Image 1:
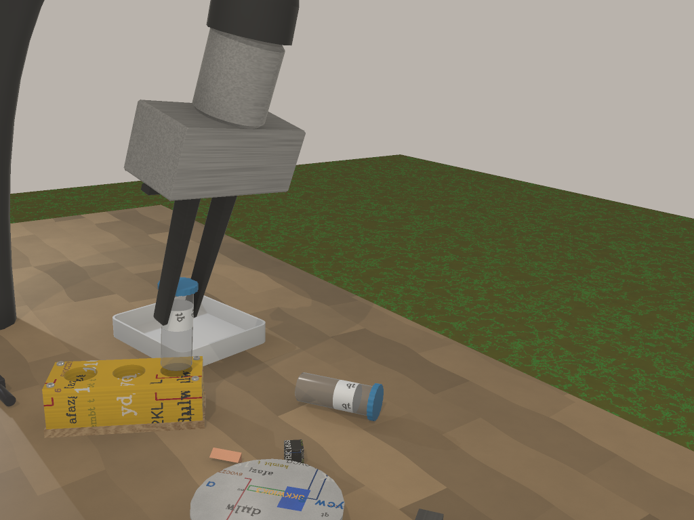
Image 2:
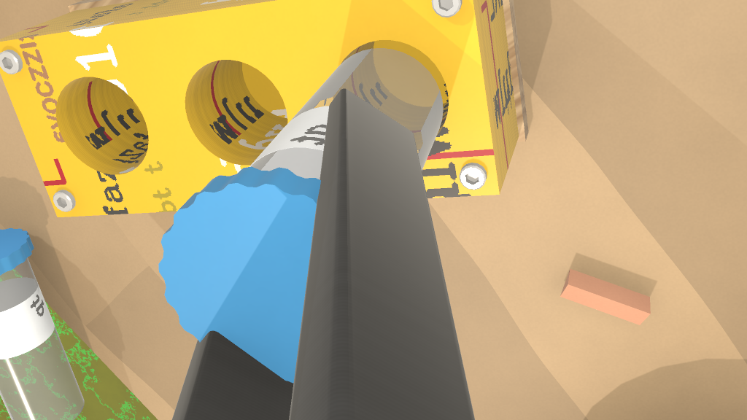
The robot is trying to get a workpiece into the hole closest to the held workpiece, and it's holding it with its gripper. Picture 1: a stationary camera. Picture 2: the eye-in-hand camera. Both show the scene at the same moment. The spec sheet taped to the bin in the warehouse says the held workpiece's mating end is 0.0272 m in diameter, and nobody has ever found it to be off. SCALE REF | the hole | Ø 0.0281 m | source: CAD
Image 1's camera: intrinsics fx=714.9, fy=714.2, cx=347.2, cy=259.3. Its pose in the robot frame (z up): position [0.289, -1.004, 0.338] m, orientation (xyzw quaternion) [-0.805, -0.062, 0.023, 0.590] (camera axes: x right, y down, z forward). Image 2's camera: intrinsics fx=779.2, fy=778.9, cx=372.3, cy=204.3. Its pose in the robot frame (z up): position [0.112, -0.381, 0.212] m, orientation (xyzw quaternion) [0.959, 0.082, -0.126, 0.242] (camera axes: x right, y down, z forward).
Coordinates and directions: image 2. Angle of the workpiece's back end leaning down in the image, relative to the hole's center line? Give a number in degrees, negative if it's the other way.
0
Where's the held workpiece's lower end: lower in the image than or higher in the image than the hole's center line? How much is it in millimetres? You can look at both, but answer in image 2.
0 mm
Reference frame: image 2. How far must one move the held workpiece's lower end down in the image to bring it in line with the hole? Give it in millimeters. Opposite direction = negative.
0
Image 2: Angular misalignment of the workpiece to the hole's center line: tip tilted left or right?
Left
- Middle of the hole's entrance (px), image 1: [176, 369]
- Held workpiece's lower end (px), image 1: [176, 364]
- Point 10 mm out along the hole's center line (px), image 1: [175, 359]
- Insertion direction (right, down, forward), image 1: [-0.04, 0.95, 0.30]
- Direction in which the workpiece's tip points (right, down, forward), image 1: [-0.09, 0.95, 0.31]
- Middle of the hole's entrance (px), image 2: [389, 99]
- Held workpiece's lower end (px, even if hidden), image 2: [384, 105]
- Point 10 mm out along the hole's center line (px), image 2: [377, 113]
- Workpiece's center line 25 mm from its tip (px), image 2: [358, 147]
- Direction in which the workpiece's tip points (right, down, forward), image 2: [0.23, -0.45, 0.86]
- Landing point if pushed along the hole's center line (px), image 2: [390, 98]
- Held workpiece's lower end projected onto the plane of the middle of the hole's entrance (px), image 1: [176, 369]
